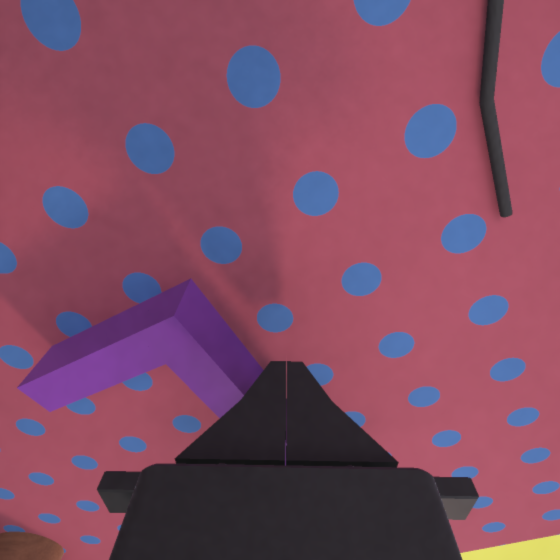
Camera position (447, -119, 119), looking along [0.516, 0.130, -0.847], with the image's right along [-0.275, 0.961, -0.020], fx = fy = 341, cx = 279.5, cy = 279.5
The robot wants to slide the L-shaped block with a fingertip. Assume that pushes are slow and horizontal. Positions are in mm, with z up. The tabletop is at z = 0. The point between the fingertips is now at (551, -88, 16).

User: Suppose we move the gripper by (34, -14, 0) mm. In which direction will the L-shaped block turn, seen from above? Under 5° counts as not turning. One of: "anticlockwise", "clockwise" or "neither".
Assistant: clockwise

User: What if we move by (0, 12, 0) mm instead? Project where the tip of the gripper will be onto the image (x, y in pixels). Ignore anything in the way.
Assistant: (314, 375)

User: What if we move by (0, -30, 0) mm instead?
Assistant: (215, 353)

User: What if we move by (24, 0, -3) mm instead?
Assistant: (271, 397)

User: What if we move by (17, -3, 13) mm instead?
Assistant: (266, 419)

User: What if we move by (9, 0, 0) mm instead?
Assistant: (280, 383)
